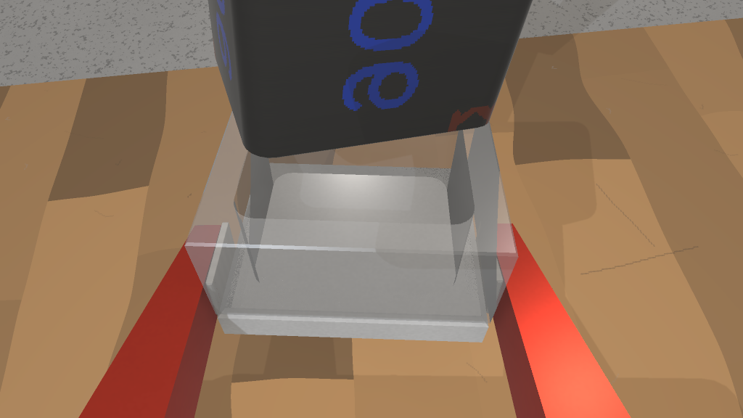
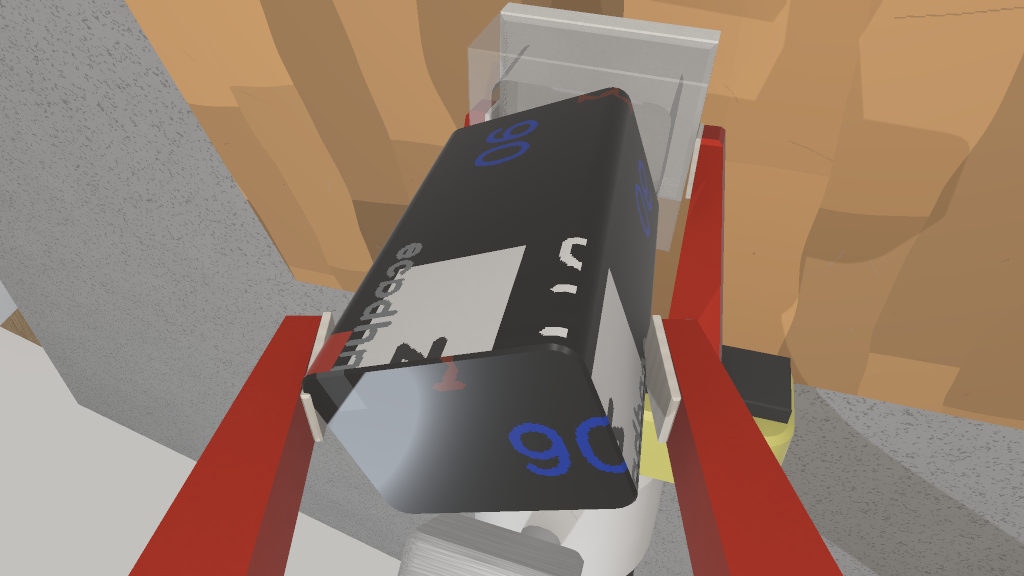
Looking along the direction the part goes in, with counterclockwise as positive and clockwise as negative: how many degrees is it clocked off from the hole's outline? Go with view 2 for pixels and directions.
23°
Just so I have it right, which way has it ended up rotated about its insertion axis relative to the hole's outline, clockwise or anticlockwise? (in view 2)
Anticlockwise
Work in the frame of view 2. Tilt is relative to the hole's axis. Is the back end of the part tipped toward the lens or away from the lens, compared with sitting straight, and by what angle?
Toward the lens, 4°
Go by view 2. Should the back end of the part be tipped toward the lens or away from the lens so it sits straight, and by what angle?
Away from the lens, 4°
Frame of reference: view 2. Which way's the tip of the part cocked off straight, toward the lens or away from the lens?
Away
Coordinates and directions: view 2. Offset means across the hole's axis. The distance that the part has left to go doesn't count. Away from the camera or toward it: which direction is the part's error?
Toward the camera.
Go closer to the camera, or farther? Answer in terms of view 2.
Farther.
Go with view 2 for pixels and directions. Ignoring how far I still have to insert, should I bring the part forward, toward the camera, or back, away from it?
I should bring it back.
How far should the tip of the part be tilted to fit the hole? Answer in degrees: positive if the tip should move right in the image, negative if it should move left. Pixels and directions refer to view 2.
+5°
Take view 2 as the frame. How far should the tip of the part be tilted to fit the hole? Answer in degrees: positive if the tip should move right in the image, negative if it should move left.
+5°
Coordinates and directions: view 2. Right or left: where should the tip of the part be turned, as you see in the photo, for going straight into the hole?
right
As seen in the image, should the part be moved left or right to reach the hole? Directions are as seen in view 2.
Right
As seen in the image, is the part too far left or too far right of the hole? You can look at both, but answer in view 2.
Too far left
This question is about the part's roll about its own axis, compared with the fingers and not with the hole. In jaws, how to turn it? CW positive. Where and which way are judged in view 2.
+22°
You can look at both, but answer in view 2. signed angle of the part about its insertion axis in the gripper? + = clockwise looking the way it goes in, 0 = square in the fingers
-22°
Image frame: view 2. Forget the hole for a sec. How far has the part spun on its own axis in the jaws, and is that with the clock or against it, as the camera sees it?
22 degrees against the clock
